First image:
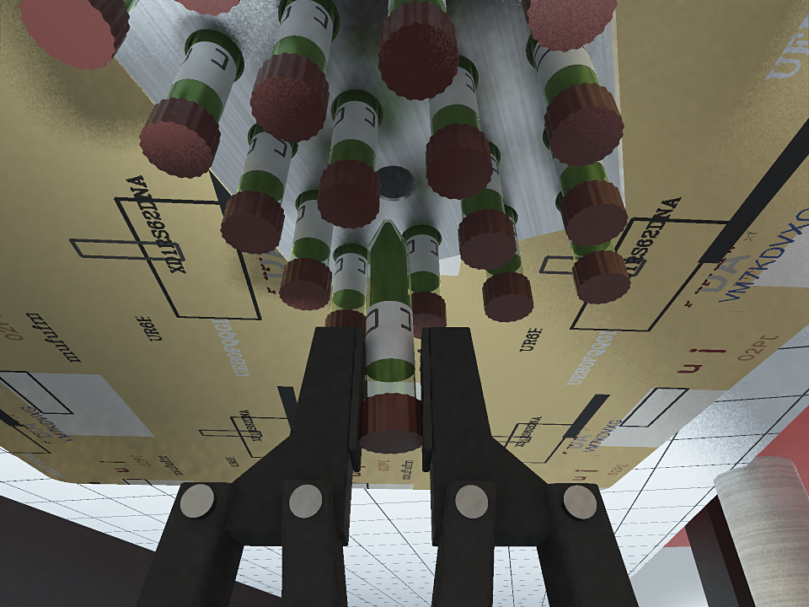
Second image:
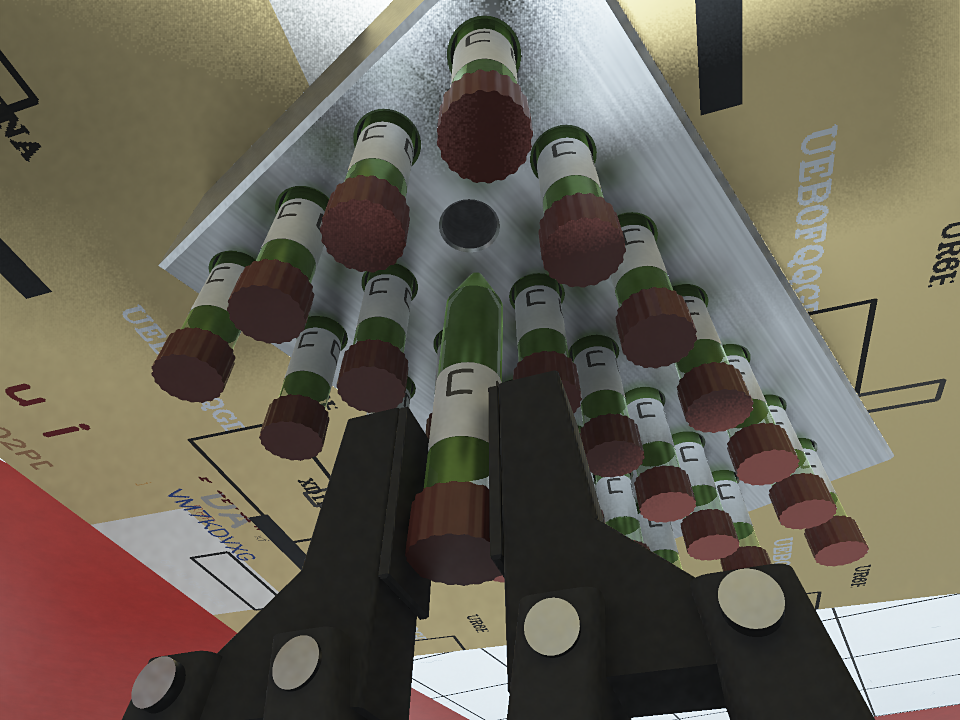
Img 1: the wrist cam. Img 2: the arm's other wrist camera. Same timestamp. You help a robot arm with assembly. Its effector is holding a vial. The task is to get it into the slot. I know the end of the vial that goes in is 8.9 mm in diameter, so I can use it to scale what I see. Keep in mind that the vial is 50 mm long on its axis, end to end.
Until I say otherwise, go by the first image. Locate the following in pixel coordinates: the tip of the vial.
(387,222)

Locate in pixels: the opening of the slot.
(393,184)

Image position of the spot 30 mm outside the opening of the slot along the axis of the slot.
(391,281)

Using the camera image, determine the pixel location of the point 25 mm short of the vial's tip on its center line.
(389,315)

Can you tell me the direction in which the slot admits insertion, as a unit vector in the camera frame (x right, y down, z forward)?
[0.00, -0.81, 0.59]

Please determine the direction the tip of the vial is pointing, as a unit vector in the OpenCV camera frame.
[-0.03, -0.81, 0.58]

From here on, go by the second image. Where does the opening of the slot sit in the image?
(469,226)

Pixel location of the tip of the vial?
(476,277)

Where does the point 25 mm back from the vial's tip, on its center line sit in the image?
(468,387)

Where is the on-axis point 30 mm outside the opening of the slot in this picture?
(466,337)

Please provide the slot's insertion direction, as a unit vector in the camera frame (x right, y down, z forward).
[0.00, -0.69, 0.72]

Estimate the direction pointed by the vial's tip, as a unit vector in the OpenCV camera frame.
[0.04, -0.69, 0.72]

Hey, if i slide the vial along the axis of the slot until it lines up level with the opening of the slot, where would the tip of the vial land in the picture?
(476,231)

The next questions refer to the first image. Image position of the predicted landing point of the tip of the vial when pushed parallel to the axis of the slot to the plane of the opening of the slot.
(389,179)

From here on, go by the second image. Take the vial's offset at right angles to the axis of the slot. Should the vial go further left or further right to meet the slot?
left

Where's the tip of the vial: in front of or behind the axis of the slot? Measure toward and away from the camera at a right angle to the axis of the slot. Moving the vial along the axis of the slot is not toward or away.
behind

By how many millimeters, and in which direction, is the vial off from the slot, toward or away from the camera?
0.9 mm away from the camera

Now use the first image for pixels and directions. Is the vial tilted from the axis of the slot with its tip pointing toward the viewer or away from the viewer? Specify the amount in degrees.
0°

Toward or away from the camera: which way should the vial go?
Away from the camera

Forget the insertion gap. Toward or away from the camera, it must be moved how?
Away from the camera
